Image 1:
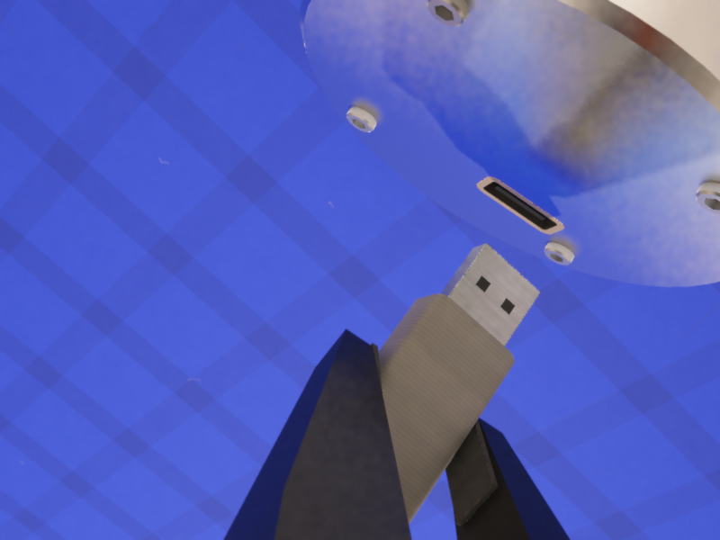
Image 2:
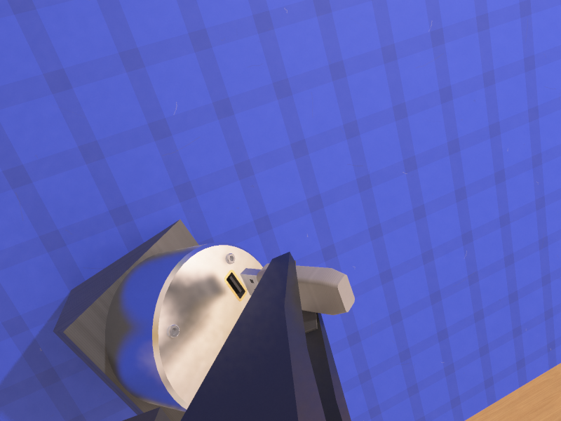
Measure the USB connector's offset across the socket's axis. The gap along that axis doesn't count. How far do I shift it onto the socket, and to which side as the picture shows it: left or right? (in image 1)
3.2 mm to the left

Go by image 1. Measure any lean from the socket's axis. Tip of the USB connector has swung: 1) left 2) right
2

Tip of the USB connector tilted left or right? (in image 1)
Right

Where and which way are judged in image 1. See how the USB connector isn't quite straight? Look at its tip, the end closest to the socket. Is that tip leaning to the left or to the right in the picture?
Right

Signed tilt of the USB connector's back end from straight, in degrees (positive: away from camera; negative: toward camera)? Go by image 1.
-6.6°

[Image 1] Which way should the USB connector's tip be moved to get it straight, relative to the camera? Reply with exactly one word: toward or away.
toward

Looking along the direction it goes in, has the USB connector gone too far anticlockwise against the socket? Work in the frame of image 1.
No

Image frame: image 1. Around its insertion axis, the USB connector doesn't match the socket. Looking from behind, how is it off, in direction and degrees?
Clockwise by 5.6°

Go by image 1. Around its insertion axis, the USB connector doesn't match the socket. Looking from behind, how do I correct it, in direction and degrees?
Counter-clockwise by 5.6°
